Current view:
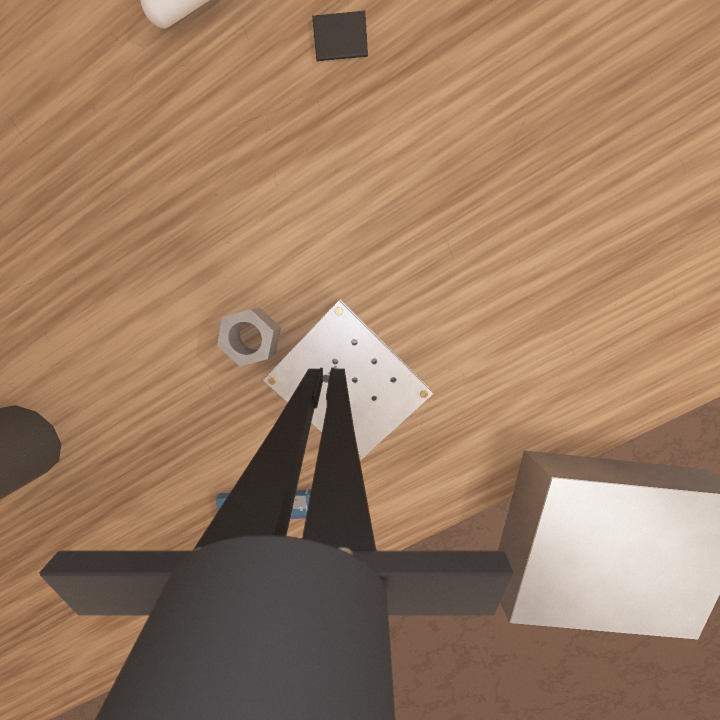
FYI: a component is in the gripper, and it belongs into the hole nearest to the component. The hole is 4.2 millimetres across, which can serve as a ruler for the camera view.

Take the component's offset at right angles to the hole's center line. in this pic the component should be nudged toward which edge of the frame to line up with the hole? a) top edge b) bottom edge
a

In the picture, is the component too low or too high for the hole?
It's too low in the picture.

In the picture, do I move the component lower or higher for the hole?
Move it higher in the picture.

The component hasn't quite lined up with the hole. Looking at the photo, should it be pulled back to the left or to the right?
It should be pulled back to the left.

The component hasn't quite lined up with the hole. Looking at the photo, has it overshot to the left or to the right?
It has overshot to the right.

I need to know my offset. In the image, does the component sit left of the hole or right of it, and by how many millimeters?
Right of it, 1 mm

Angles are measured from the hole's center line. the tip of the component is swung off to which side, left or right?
right

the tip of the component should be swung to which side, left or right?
left
